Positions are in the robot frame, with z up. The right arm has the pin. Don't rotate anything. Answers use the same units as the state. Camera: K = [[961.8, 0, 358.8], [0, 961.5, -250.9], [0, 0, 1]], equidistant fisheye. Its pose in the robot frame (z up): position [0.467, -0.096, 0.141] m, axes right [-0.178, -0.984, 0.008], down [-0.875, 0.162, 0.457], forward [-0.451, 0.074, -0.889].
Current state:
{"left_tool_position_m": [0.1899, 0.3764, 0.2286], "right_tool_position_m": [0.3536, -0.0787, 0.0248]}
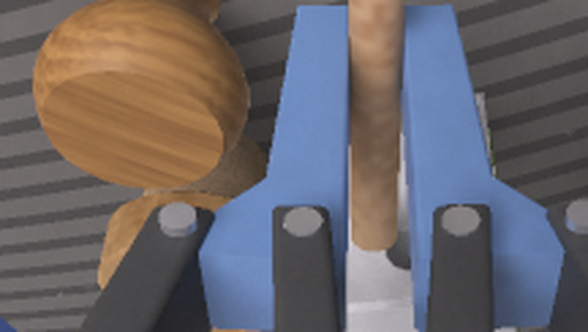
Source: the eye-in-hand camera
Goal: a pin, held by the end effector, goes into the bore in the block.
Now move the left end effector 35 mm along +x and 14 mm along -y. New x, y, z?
[0.2249, 0.3624, 0.2286]
